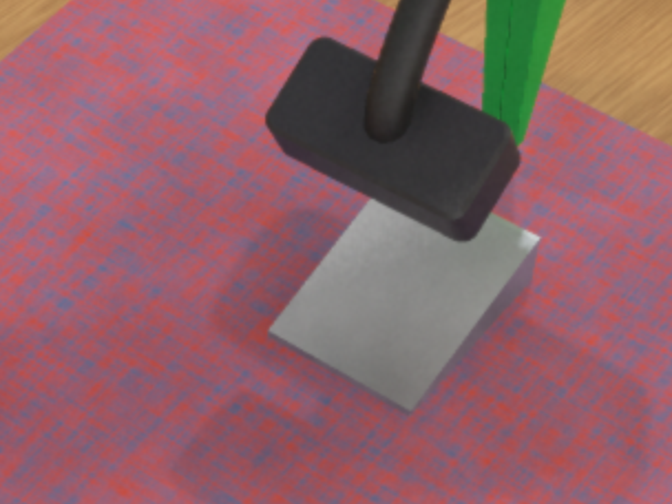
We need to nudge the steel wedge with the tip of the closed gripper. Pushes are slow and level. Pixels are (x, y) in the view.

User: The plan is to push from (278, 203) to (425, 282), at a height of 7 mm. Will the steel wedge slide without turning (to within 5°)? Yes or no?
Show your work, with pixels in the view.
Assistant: In the view, it goes mostly right.
The center of mass is at (418, 276).
The push's line passes through the center of mass.
Pushing right, through the center of mass, slides it with almost no turn.
Answer: Yes
